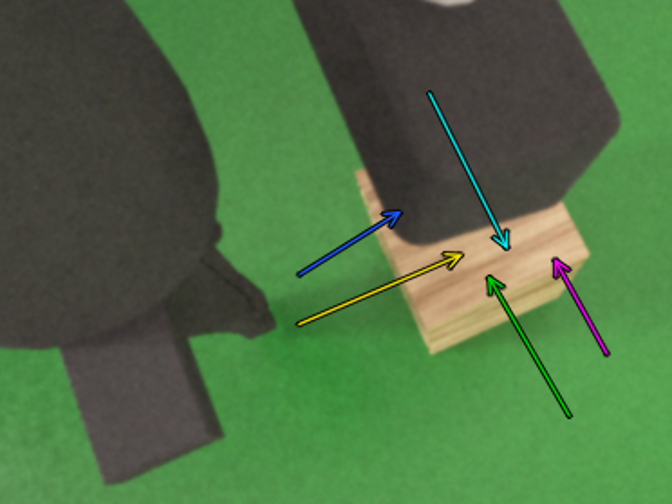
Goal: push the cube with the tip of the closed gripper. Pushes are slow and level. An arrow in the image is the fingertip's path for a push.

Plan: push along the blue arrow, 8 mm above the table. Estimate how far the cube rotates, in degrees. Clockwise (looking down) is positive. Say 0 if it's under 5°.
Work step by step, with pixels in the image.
The push goes from (299, 274) to (399, 212).
In the image, it goes mostly right.
The center of mass is at (467, 241). Projected to the push's height, it's at (466, 256).
The push's line passes above the center of mass.
Pushing right, above the center of mass, turns it clockwise.
Answer: 17
